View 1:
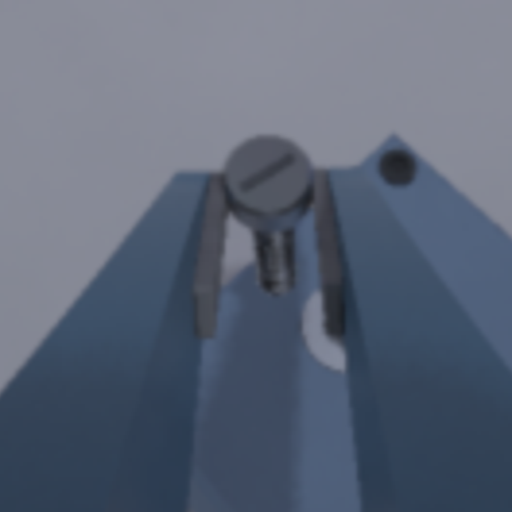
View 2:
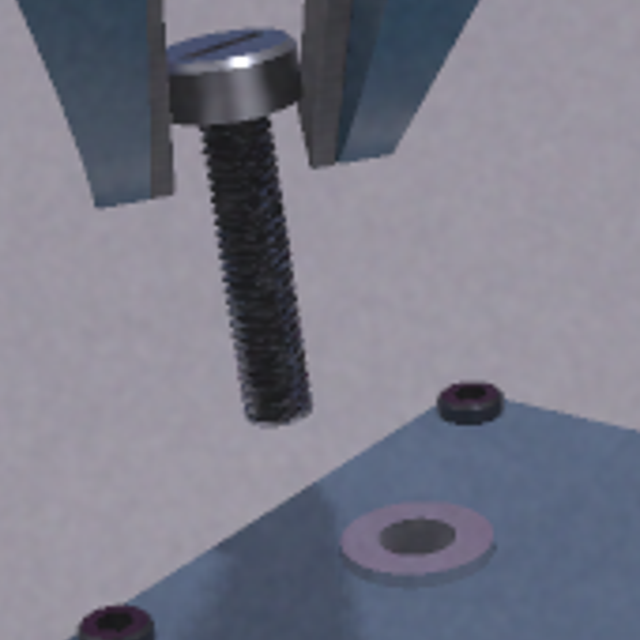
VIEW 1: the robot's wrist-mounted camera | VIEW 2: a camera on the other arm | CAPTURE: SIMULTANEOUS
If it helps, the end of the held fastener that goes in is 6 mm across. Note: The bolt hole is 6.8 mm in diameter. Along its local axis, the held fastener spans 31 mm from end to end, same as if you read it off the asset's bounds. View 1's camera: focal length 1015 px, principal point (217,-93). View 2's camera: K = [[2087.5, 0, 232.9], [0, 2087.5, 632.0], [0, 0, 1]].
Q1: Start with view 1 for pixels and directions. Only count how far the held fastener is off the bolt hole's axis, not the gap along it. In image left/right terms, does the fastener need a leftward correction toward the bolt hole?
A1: No
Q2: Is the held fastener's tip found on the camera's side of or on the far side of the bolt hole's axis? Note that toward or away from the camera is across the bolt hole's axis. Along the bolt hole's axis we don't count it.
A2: far side
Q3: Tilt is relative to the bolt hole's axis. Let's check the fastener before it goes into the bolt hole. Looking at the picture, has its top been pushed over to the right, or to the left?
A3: Left
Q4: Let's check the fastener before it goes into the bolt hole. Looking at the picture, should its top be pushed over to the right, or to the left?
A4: Right
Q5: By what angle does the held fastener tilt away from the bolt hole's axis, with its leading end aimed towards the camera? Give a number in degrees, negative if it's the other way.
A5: 3
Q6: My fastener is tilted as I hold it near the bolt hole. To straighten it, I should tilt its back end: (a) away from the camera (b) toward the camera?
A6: b
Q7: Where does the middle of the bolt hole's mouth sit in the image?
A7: (345,325)
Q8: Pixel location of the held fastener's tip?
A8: (276,276)
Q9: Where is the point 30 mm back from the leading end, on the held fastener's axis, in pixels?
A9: (267,176)
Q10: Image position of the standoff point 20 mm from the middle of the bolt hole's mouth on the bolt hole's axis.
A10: (354,277)
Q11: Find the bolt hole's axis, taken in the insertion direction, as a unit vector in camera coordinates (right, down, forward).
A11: [0.03, 0.64, 0.76]
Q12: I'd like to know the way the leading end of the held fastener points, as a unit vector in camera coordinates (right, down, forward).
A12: [0.08, 0.68, 0.73]
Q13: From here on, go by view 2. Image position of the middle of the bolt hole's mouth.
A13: (416,536)
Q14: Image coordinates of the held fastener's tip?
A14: (279,414)
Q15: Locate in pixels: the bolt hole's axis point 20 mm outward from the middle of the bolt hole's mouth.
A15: (403,319)
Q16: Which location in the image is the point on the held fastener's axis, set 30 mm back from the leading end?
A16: (224,56)
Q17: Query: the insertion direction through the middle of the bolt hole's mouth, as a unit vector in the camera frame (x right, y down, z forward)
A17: [0.10, 0.86, 0.51]
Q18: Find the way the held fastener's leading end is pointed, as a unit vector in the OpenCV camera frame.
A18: [0.15, 0.88, 0.46]
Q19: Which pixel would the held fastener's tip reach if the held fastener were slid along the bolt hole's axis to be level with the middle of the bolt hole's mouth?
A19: (291,538)
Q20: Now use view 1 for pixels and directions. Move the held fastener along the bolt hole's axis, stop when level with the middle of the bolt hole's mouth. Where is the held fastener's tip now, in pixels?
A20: (275,304)
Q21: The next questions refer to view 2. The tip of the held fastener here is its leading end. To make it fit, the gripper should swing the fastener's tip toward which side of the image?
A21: Left
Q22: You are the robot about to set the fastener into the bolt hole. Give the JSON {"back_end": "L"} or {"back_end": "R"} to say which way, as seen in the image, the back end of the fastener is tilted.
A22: {"back_end": "L"}
